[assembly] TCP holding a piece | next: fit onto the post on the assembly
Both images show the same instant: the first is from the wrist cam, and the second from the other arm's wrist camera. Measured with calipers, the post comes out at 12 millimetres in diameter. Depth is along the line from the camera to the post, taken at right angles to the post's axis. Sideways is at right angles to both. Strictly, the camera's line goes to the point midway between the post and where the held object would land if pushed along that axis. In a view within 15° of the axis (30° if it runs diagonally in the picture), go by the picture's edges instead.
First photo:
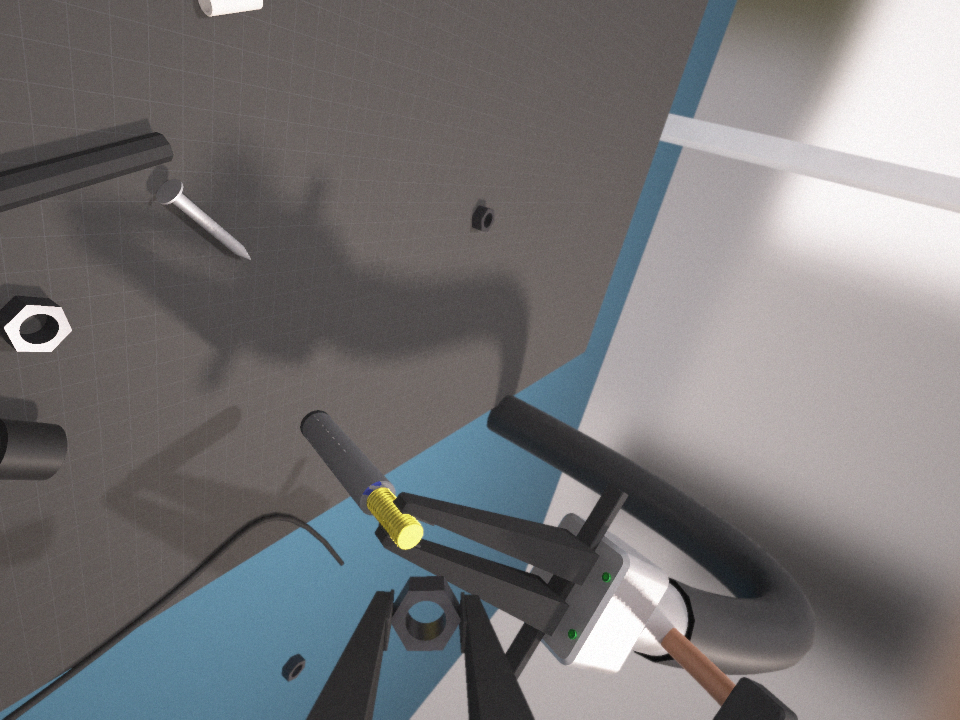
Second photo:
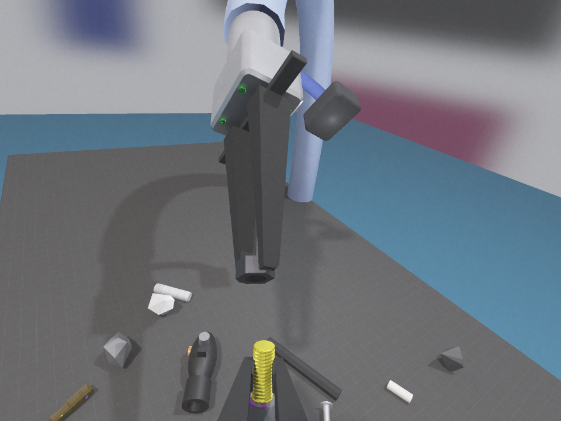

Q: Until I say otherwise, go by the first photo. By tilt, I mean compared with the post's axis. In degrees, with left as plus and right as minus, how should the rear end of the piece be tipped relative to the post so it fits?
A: -17°
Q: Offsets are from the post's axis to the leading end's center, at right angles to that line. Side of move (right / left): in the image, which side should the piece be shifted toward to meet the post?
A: Right
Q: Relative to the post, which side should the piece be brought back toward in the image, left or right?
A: Right
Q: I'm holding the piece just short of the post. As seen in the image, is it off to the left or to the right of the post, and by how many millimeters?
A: To the left, 10.1 mm
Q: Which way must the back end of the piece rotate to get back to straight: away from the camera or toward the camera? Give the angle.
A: Away from the camera, 31°
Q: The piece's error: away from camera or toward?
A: Toward the camera.
